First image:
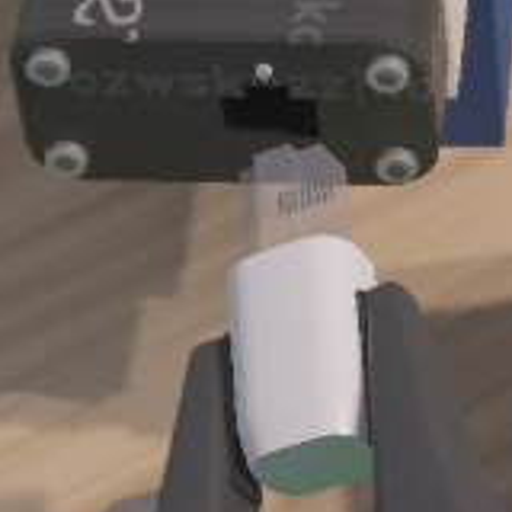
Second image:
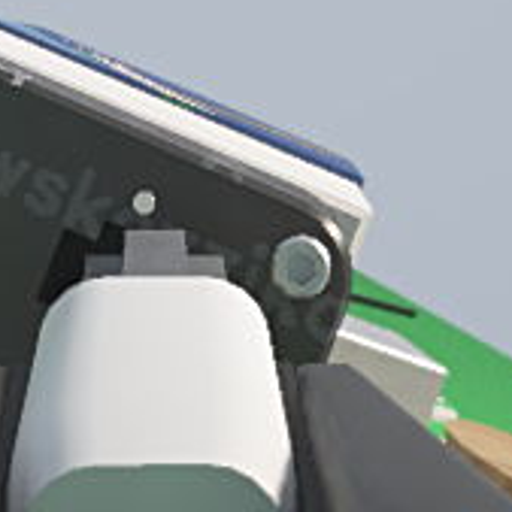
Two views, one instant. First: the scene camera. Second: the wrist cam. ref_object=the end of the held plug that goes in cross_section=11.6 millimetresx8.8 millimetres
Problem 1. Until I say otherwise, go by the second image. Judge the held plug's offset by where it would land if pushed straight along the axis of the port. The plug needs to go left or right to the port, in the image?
Left
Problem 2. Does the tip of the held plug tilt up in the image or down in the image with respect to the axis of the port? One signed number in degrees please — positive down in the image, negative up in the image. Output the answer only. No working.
-12
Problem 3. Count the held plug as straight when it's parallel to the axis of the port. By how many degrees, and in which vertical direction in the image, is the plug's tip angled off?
12° up
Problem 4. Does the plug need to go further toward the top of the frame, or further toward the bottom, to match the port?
Further toward the bottom
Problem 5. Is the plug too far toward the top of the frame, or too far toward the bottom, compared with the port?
Too far toward the top
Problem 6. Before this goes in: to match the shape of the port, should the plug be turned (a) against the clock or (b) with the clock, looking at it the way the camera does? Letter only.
b
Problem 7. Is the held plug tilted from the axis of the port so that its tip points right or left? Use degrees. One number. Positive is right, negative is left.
-5
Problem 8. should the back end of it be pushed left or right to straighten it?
left
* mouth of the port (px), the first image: [270, 117]
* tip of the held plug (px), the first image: [292, 168]
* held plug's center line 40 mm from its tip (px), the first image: [314, 449]
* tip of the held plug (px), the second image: [154, 293]
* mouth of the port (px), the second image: [108, 290]
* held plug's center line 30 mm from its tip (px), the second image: [152, 465]
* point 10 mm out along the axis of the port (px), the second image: [93, 308]
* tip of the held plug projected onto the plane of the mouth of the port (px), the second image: [166, 274]
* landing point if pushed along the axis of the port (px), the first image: [302, 98]
